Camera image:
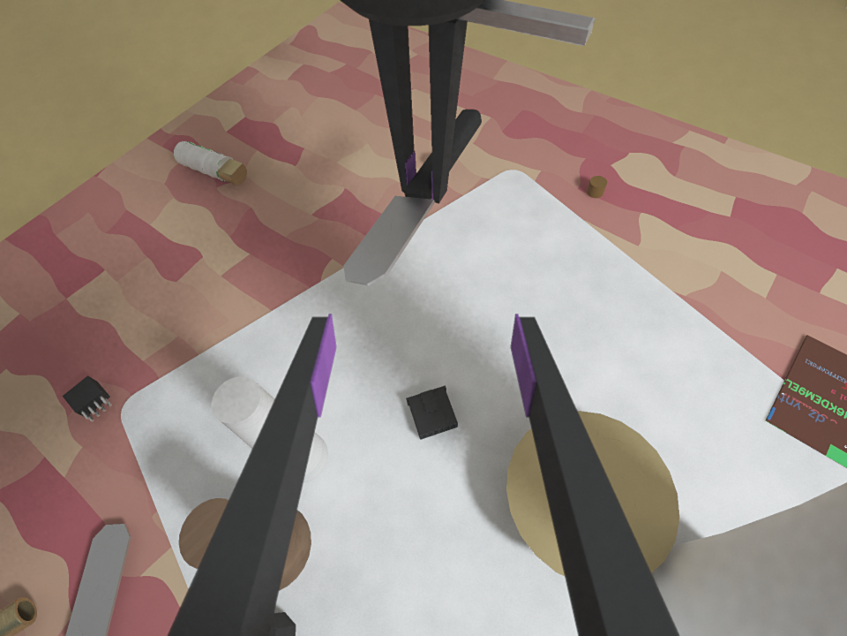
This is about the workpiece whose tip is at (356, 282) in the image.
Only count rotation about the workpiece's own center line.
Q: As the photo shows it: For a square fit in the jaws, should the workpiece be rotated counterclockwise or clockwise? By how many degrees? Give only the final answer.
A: clockwise, 13°
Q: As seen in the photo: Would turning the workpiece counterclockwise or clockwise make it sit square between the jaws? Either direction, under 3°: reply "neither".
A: clockwise
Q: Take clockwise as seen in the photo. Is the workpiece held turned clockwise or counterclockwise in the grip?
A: counterclockwise
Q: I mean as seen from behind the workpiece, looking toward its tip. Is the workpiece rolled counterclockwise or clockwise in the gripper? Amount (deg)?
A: clockwise, 13°
